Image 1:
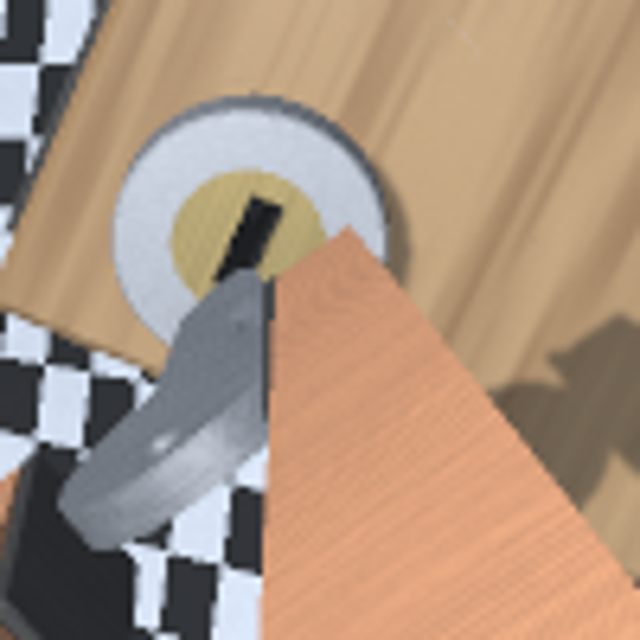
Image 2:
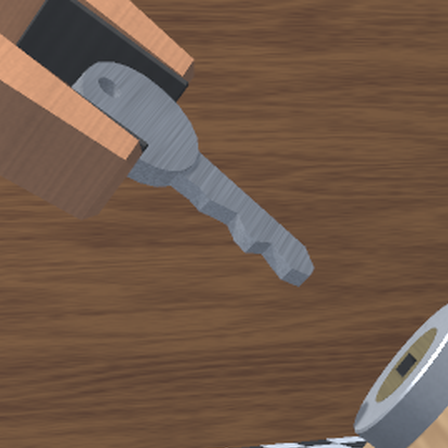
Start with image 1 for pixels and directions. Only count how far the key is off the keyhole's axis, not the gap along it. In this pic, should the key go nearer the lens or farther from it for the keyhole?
Farther
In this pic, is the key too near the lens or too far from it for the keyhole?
Too near
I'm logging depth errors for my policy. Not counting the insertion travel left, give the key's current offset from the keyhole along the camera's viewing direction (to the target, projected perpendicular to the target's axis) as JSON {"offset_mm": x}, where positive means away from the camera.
{"offset_mm": -2}
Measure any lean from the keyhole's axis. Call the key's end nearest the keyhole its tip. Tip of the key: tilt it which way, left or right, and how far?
3° to the left
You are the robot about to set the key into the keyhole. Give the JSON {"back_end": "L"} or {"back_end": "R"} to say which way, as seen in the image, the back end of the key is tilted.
{"back_end": "L"}
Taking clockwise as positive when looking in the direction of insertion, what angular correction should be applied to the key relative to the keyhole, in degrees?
-29°
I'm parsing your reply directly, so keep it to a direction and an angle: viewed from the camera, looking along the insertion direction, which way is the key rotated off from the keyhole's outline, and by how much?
clockwise 29°
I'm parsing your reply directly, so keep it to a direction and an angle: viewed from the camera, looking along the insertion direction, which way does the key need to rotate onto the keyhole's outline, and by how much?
counterclockwise 29°
